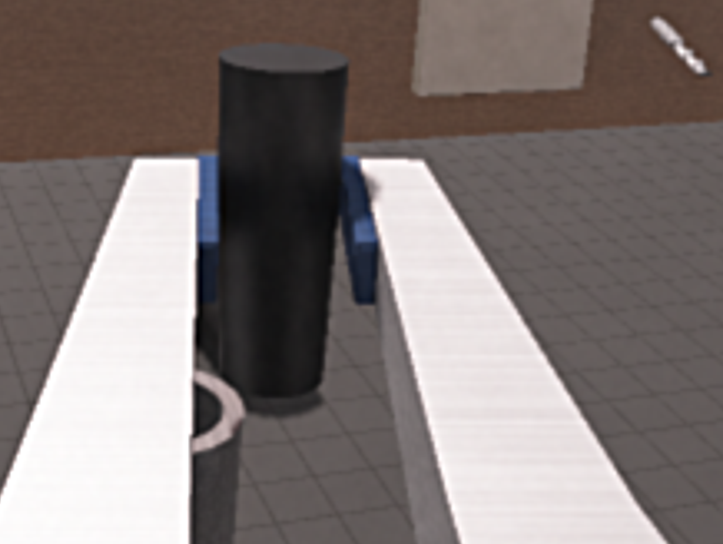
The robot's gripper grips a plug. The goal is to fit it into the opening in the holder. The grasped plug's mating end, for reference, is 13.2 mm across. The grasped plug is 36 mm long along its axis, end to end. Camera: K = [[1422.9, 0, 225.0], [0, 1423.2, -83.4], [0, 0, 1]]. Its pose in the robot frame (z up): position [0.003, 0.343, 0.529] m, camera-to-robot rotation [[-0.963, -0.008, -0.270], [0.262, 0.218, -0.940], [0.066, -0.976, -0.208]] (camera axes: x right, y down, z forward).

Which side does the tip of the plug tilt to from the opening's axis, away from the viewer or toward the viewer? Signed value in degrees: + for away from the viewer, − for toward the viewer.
-5
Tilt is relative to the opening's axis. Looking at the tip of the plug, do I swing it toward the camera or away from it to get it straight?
Away
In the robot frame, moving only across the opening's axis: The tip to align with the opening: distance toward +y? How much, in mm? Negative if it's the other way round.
-4.5
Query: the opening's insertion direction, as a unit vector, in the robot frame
[0.00, 0.00, -1.00]
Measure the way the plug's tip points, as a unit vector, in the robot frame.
[-0.01, 0.10, -1.00]
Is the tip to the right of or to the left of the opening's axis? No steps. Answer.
right
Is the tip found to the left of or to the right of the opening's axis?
right
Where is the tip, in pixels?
[271, 374]
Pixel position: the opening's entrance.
[162, 407]
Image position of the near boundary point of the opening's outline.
[157, 442]
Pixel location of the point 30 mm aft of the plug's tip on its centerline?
[281, 109]
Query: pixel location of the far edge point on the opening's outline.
[166, 375]
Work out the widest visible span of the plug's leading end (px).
104 px
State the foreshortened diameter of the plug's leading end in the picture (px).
45 px
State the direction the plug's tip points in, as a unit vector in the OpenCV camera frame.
[-0.04, 0.99, 0.12]
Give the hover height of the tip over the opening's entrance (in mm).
5.6 mm
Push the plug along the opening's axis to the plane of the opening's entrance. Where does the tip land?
[267, 420]
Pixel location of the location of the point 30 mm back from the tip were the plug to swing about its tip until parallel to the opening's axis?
[291, 117]
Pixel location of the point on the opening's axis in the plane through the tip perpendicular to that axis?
[165, 361]
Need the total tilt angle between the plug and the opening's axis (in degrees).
6°
